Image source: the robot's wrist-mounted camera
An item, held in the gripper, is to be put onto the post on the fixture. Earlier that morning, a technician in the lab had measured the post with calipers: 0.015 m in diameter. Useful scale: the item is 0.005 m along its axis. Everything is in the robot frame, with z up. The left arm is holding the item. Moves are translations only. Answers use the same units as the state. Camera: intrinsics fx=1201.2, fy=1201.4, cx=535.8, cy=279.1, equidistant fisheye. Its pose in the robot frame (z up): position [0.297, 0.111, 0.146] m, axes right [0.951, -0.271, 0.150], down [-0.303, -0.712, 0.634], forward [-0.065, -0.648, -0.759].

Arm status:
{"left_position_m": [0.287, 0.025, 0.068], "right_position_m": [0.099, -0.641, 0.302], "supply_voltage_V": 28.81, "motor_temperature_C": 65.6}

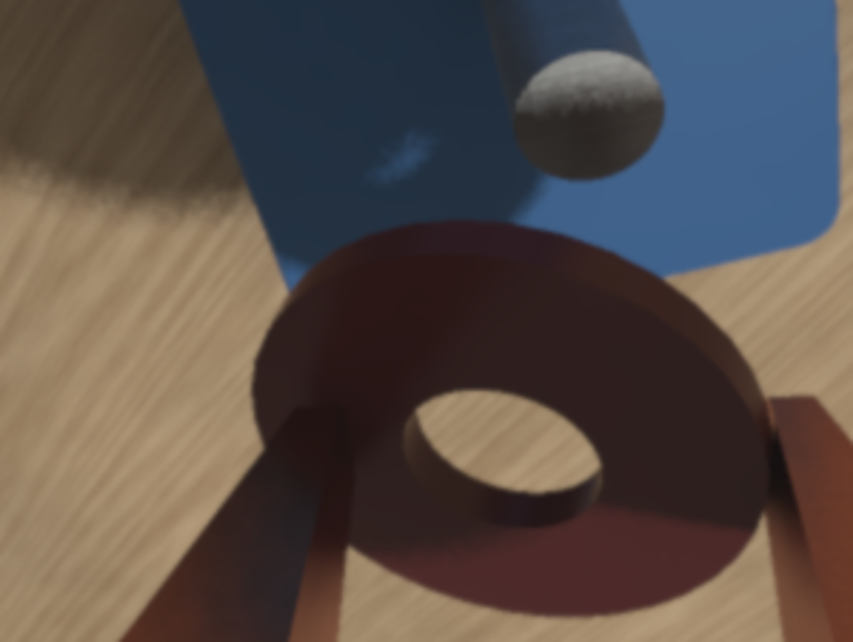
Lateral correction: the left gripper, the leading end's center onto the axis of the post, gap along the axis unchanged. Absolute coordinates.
[0.303, 0.045, 0.068]
